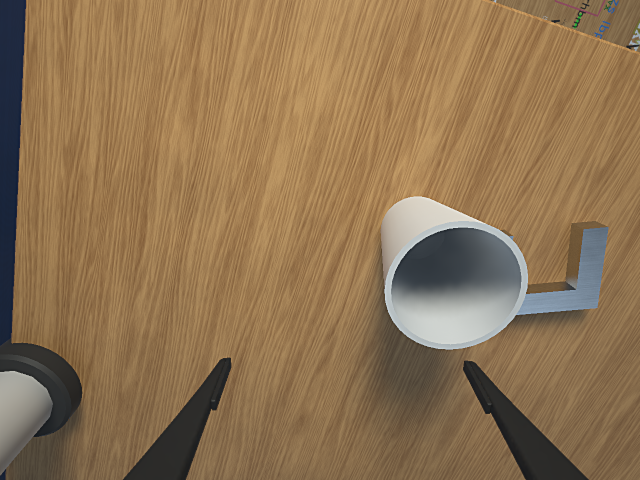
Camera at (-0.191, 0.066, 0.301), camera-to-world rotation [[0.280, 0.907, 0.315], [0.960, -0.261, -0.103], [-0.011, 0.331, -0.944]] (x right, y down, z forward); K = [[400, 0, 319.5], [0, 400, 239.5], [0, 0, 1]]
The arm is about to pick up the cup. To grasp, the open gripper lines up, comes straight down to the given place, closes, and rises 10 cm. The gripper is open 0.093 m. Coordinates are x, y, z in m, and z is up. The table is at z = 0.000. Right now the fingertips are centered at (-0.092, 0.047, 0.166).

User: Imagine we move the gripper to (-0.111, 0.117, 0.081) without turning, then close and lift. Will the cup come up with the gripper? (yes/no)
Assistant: no

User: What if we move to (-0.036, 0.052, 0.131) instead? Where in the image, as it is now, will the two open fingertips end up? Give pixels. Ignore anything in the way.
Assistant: (293, 405) and (470, 407)

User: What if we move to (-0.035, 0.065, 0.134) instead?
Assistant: (317, 406) and (497, 408)
